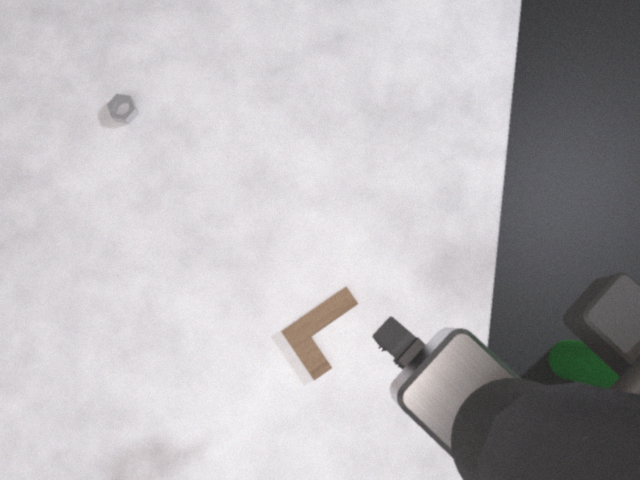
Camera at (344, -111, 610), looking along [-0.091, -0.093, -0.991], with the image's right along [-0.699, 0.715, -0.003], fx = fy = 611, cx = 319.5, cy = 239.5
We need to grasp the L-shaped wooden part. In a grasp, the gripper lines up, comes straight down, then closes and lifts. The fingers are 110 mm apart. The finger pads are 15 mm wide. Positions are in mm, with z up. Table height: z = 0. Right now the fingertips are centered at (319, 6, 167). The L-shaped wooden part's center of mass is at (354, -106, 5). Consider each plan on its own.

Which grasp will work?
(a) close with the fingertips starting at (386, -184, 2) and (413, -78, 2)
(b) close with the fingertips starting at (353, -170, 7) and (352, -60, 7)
(b)

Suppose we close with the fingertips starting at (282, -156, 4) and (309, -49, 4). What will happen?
The fingers miss it, and close on air.

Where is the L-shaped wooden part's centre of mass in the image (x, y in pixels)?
(317, 330)
